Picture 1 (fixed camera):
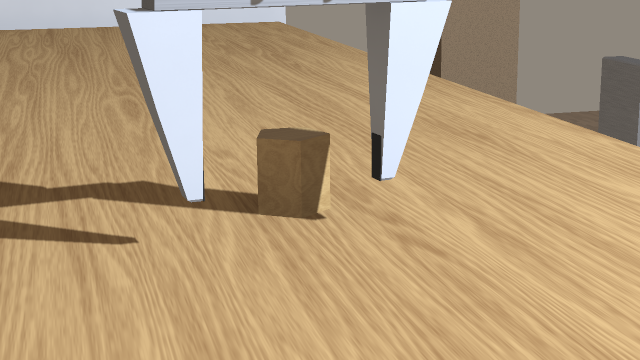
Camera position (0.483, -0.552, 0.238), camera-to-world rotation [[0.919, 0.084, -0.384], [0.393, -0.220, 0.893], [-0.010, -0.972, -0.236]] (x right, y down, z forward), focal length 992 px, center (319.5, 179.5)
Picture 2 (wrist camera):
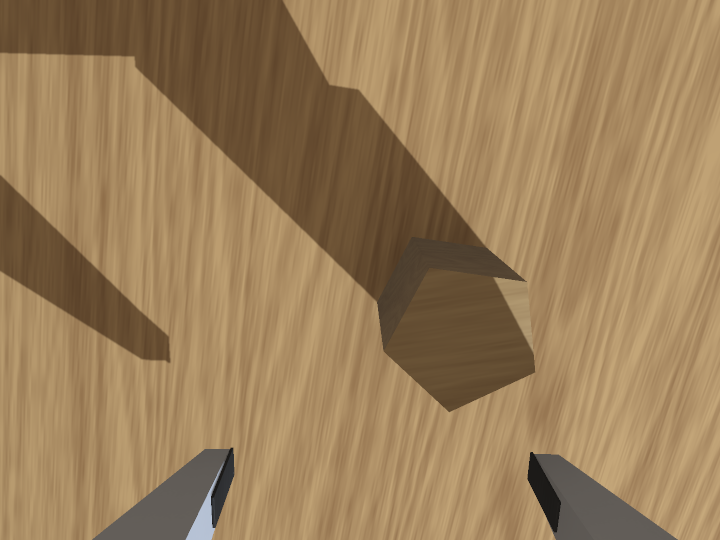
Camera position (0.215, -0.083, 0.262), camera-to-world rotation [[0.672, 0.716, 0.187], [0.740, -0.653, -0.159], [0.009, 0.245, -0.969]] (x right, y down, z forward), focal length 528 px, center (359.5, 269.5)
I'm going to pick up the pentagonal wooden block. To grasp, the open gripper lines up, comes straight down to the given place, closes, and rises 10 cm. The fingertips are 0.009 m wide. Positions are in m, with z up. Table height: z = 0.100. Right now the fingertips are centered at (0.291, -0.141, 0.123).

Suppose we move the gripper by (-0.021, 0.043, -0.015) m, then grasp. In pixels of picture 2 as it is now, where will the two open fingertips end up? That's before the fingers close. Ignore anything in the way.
(293, 303) and (580, 309)

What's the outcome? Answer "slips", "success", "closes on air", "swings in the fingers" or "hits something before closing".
success
